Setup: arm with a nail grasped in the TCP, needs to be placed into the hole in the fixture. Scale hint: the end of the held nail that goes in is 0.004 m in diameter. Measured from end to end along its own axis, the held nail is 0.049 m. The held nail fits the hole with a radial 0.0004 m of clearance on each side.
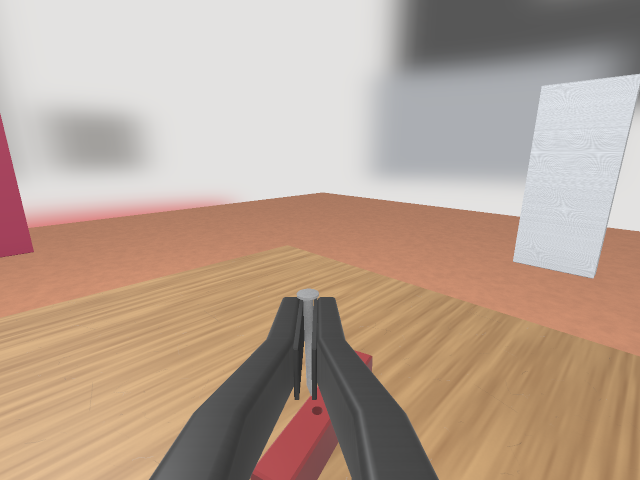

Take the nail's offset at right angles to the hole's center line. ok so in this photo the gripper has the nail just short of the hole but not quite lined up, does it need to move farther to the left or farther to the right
farther to the right
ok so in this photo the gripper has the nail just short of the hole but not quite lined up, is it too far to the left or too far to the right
too far to the left
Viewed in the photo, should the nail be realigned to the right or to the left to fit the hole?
Right
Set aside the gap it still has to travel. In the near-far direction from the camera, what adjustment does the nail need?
Move it nearer the camera.
